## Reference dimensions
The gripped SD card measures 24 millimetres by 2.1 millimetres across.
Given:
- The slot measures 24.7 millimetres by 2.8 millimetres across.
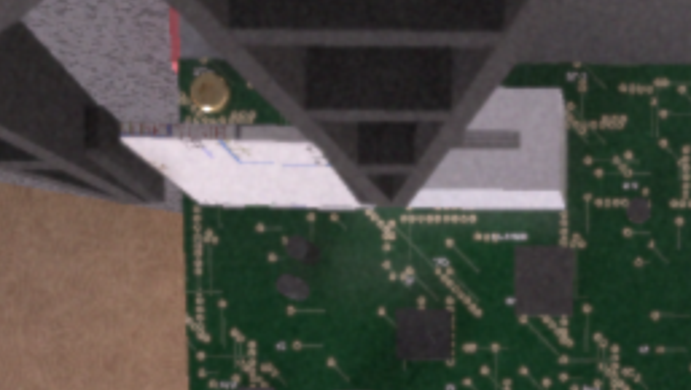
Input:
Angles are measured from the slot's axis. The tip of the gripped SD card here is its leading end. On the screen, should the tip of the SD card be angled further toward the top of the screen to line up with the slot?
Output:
Yes
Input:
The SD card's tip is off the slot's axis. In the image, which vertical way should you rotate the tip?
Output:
Up
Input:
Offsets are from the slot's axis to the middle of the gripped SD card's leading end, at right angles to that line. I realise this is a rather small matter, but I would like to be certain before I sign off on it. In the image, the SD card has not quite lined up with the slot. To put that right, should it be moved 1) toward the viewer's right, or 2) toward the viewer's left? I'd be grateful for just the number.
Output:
1
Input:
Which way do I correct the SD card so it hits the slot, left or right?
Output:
right
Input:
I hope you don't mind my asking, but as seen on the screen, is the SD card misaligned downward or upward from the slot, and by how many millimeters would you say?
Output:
Downward, 9.5 mm
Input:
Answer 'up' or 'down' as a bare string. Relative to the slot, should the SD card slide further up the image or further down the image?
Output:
up
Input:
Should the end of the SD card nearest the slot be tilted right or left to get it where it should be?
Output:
right
